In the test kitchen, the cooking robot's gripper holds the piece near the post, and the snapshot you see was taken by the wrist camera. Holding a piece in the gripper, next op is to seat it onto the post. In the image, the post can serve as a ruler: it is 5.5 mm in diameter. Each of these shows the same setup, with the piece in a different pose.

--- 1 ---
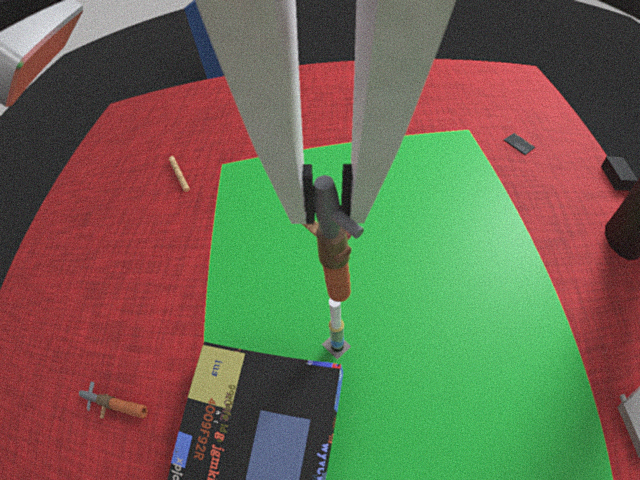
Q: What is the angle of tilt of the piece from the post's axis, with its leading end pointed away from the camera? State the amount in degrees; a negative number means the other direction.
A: -1

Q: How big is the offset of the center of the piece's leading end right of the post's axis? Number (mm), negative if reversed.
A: 2.2

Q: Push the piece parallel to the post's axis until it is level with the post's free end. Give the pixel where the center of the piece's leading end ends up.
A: [339, 301]

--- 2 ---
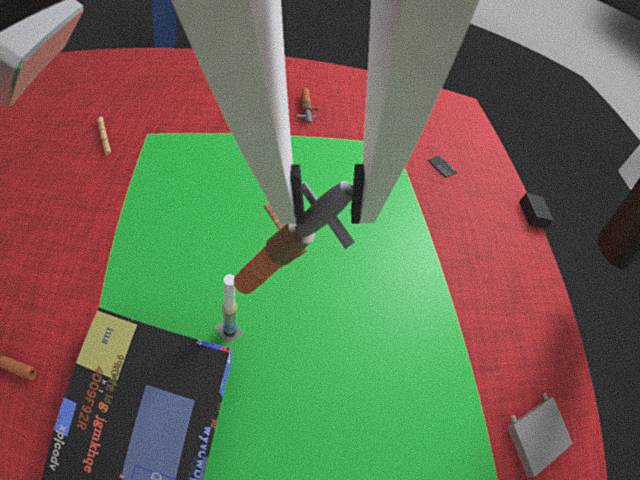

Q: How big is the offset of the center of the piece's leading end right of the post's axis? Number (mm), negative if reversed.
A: 6.7

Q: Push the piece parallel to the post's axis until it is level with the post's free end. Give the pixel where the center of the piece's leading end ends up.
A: [243, 295]

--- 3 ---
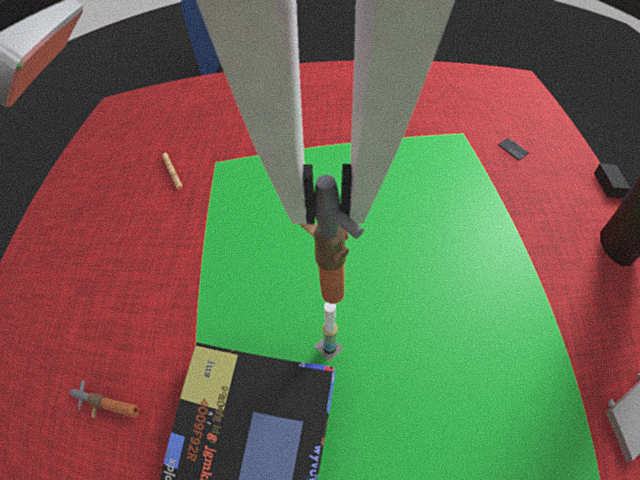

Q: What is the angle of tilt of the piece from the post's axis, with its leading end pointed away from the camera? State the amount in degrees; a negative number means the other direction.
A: -2

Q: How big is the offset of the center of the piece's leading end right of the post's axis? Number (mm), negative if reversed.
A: 1.2

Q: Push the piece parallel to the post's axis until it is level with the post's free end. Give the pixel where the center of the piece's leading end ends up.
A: [332, 303]
